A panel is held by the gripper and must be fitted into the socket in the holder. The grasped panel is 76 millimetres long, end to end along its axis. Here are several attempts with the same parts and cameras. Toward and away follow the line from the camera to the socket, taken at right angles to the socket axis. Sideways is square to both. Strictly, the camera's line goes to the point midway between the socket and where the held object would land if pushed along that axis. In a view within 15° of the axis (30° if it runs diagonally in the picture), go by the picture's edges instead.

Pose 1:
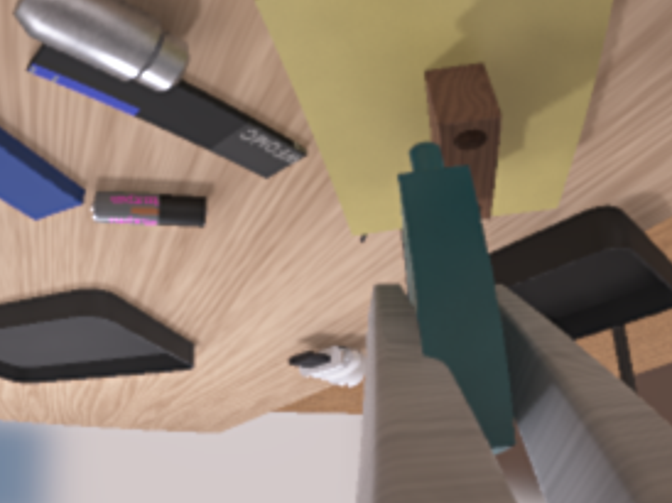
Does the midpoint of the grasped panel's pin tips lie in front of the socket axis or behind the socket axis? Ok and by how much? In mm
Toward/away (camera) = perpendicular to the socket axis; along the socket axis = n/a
In front, 7.3 mm
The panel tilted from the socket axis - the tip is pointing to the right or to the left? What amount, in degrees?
0°
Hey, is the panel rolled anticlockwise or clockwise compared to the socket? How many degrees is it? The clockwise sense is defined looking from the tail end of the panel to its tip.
Clockwise, 2°
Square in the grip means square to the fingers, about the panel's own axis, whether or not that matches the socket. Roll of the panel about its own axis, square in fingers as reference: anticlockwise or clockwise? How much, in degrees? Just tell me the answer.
Anticlockwise, 19°
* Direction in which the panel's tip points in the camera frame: [-0.01, -0.95, 0.32]

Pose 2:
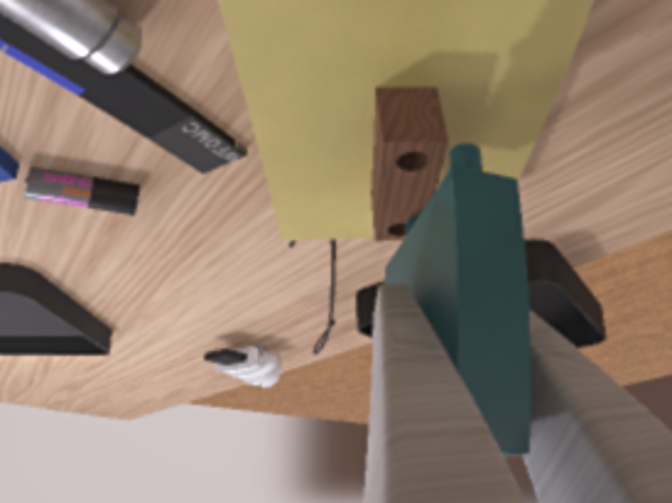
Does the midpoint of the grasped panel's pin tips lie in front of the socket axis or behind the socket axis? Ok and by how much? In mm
In front, 6.4 mm
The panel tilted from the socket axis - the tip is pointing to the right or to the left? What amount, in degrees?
Right, 5°
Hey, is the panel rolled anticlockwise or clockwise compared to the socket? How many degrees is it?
Clockwise, 11°
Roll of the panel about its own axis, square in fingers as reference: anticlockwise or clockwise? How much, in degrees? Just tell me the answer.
0°
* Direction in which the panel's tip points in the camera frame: [0.13, -0.95, 0.29]

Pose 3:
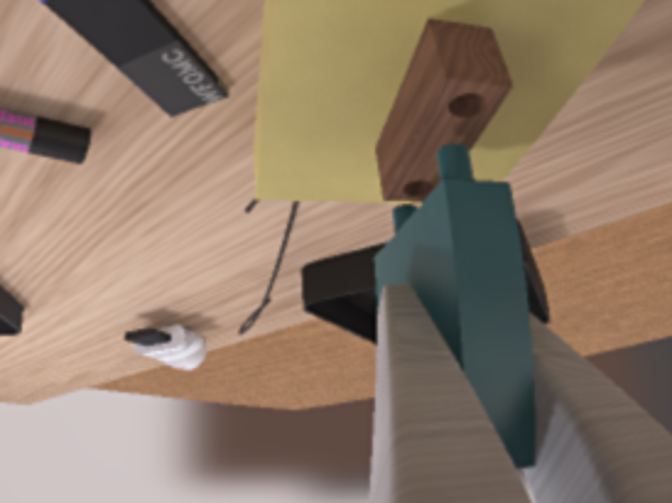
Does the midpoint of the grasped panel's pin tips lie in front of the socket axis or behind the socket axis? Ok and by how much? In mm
Behind, 10.3 mm
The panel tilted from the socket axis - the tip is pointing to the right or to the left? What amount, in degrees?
Right, 2°
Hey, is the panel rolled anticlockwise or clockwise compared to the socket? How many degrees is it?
0°
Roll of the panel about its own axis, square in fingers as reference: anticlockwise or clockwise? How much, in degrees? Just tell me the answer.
0°
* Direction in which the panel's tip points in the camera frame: [-0.01, -0.98, 0.17]
